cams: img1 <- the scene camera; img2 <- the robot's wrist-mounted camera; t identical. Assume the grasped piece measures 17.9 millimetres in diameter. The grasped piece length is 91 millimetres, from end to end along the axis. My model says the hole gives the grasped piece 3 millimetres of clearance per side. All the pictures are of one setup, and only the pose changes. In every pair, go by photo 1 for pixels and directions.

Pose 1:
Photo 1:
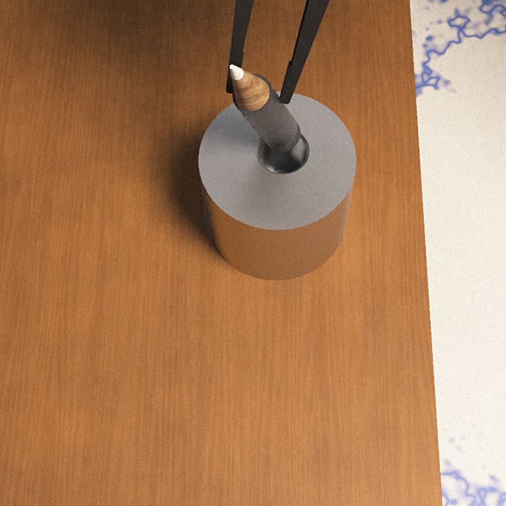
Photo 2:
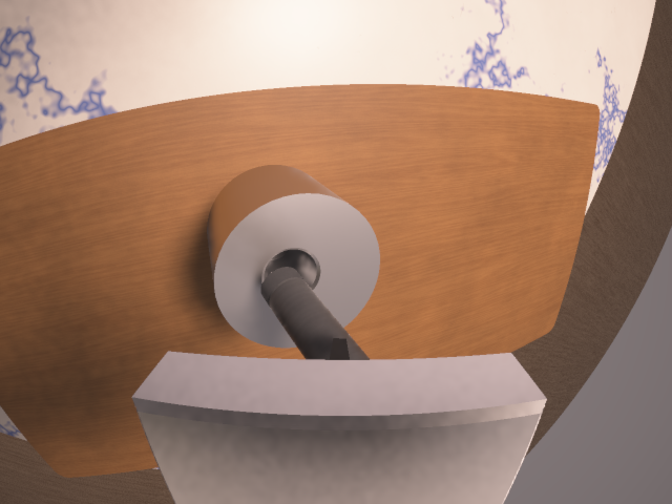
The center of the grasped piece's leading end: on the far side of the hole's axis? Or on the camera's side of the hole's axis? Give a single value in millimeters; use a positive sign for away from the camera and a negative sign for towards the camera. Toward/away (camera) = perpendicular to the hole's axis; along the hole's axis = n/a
+7
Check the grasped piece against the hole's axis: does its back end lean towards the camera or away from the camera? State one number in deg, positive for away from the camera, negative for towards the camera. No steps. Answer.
-13
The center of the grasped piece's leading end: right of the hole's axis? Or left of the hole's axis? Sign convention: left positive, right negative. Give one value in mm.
0
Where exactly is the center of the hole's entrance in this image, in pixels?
(282, 150)

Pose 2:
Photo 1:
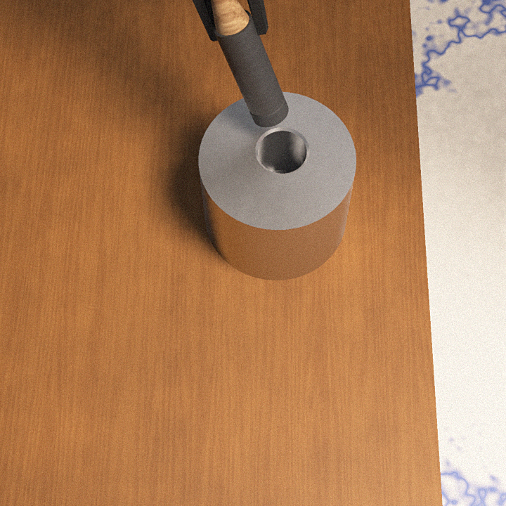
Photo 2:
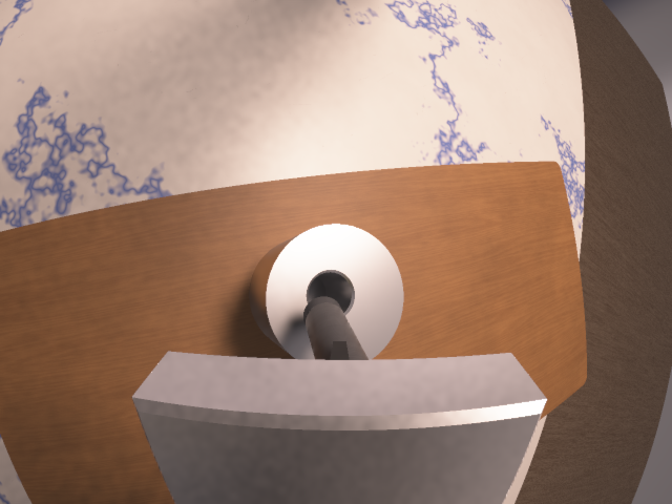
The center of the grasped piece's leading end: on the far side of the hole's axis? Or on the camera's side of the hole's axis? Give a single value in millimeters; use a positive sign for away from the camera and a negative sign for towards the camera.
+11
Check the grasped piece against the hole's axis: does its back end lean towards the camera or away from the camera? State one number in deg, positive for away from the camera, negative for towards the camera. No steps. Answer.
+13
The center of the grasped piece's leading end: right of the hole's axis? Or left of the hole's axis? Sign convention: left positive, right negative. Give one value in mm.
+6
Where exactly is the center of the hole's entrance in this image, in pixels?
(282, 150)

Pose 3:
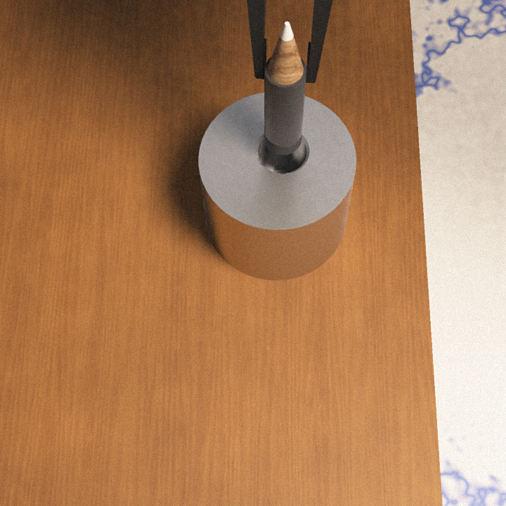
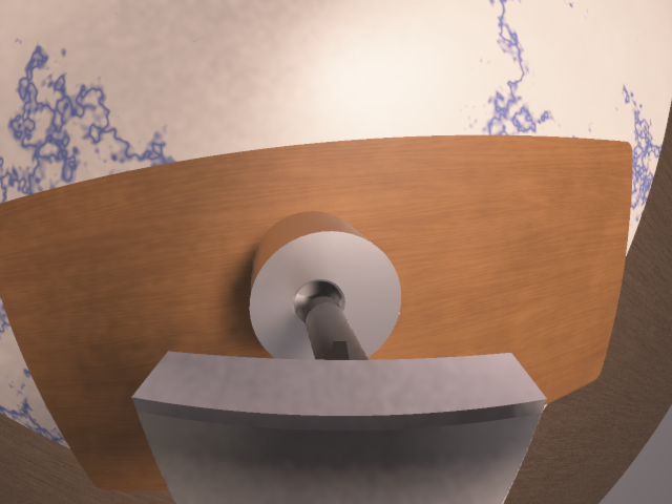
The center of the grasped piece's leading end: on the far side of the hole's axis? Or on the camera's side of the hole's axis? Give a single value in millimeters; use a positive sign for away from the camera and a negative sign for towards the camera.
0
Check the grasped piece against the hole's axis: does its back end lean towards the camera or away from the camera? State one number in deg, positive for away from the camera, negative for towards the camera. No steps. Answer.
0
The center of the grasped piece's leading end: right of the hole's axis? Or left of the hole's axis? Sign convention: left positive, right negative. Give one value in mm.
0
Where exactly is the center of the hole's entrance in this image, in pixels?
(282, 150)

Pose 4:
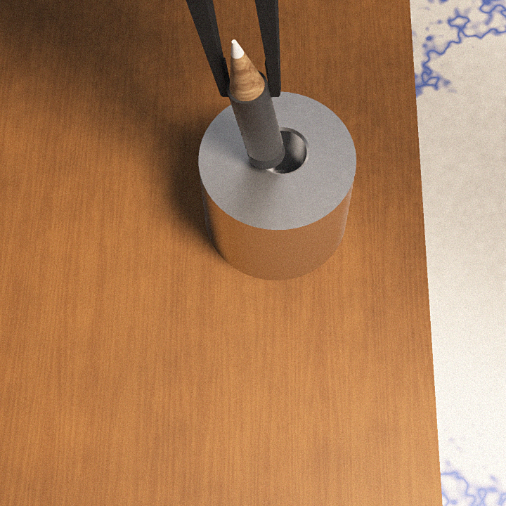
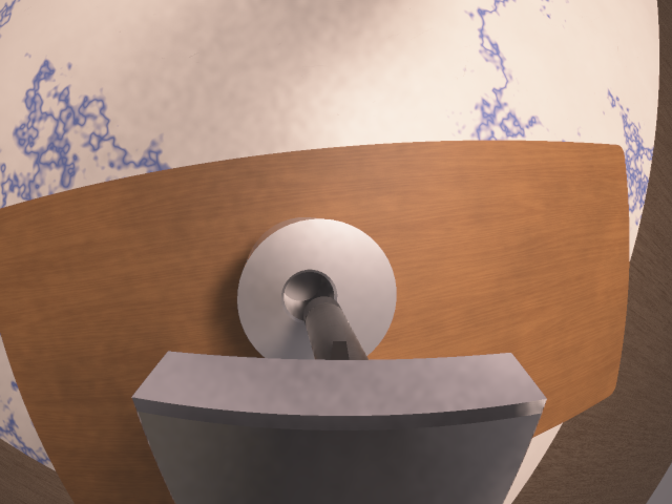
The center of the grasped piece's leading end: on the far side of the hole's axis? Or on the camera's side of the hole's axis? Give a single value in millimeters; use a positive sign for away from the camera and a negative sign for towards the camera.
-5
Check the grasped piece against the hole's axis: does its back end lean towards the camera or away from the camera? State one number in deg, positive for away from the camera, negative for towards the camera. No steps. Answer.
0
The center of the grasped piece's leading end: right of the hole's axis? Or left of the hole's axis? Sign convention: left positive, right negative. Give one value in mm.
+7
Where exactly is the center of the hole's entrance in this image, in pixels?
(282, 150)

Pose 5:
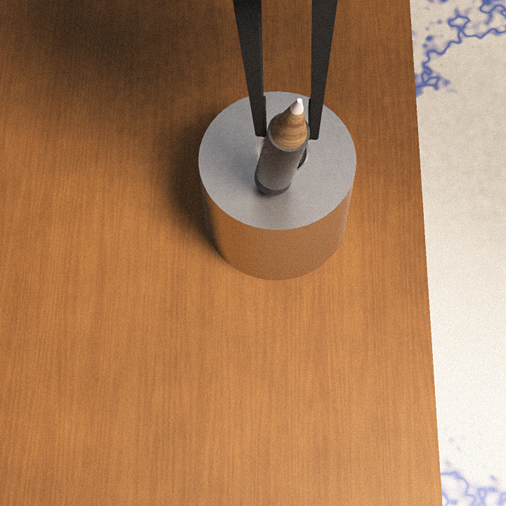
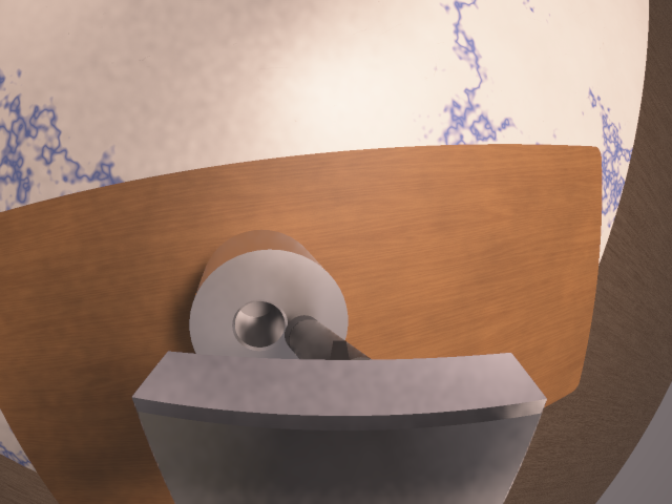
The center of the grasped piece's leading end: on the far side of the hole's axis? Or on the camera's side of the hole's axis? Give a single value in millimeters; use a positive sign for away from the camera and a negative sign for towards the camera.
-19
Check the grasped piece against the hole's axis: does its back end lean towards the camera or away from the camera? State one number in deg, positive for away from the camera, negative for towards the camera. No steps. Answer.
-8
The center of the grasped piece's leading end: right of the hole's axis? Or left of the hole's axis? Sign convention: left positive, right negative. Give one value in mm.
+4
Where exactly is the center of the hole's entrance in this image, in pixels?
(282, 150)

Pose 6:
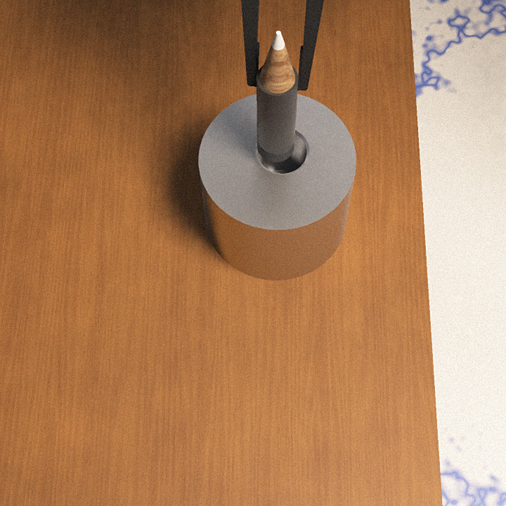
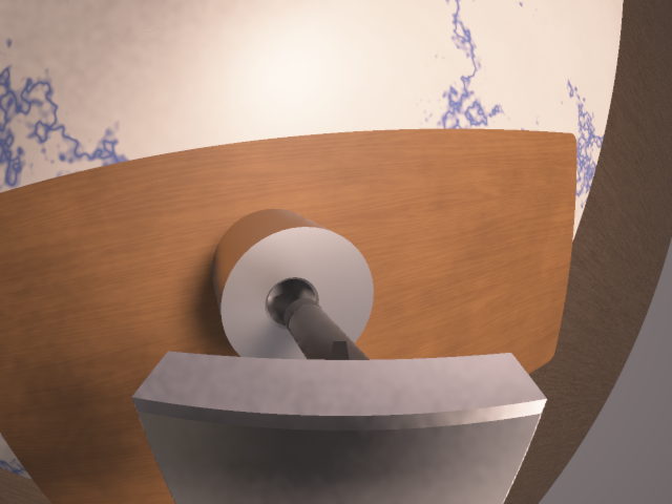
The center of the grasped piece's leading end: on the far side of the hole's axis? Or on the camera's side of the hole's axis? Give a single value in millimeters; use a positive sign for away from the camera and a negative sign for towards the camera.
-2
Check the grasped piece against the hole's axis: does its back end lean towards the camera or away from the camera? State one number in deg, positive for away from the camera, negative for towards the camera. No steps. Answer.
0
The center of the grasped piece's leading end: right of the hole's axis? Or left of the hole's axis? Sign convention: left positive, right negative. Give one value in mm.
+3
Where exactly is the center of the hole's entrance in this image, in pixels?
(282, 150)
